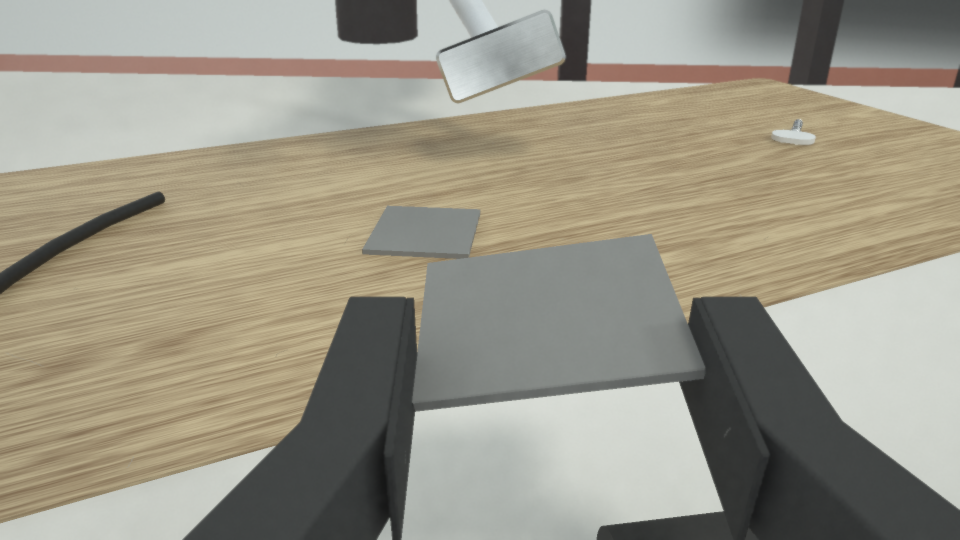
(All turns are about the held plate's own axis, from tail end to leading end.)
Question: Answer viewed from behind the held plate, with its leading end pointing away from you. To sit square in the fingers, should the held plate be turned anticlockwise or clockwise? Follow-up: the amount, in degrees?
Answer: 8.7° clockwise
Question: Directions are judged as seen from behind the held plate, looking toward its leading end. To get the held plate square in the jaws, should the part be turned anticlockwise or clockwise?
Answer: Clockwise
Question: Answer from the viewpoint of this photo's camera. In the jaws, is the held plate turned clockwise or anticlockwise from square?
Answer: Anticlockwise
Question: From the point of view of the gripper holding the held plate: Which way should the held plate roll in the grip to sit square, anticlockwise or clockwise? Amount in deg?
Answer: 8.7° clockwise
